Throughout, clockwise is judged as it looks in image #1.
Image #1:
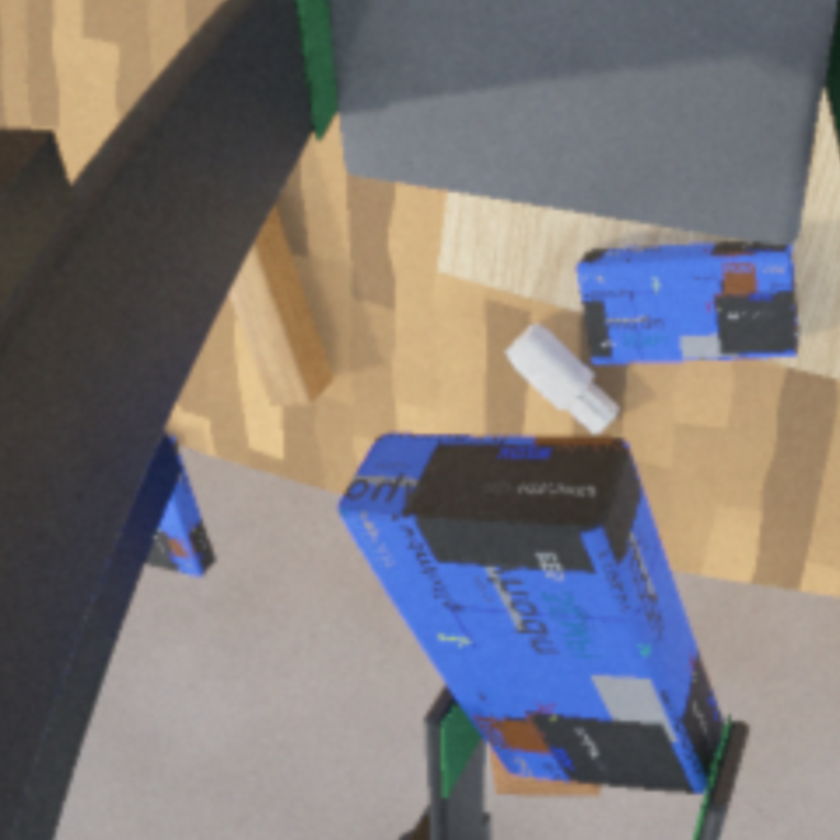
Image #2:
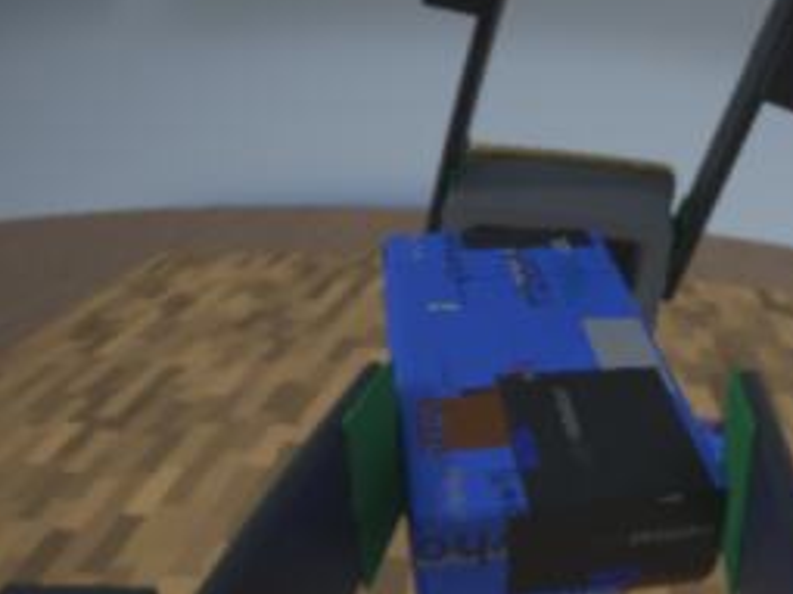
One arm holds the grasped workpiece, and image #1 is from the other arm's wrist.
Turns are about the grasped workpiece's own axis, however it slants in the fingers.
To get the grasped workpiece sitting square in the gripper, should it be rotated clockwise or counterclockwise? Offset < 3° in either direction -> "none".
clockwise
